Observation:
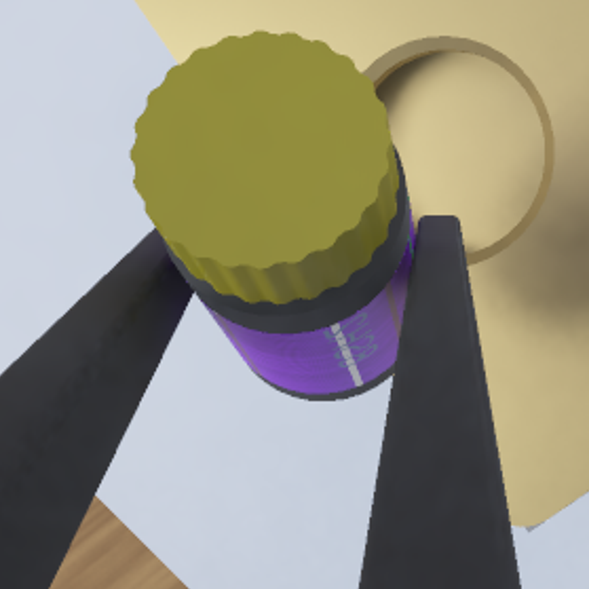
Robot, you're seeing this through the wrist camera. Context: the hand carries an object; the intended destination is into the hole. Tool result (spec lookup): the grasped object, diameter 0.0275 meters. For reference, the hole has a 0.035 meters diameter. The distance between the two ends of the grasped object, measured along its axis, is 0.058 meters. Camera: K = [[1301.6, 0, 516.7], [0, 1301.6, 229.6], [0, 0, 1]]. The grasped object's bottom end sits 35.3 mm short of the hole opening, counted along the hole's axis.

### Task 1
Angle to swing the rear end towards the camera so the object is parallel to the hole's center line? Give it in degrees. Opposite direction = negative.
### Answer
-16

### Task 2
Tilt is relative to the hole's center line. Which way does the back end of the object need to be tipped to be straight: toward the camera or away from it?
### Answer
The back end needs to be tipped away from the camera.
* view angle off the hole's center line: 17 degrees
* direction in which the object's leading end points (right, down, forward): [-0.02, 0.34, 0.94]
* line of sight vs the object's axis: 18 degrees
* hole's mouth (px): [440, 152]
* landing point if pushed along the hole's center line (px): [407, 292]
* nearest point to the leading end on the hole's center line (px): [368, 144]

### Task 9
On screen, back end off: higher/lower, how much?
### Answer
Higher, 20°

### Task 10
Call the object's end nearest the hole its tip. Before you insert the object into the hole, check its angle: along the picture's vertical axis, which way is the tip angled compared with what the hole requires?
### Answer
Down
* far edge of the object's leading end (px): [247, 307]
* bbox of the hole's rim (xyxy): [342, 48, 542, 257]
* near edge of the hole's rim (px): [542, 145]
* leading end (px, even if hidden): [329, 309]

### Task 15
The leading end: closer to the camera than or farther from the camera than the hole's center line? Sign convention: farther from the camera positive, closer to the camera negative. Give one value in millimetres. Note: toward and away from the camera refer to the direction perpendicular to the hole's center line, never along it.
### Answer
7

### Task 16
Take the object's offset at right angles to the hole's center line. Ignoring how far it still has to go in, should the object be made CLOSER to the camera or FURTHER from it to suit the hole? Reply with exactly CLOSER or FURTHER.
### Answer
CLOSER
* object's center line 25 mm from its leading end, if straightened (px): [254, 326]
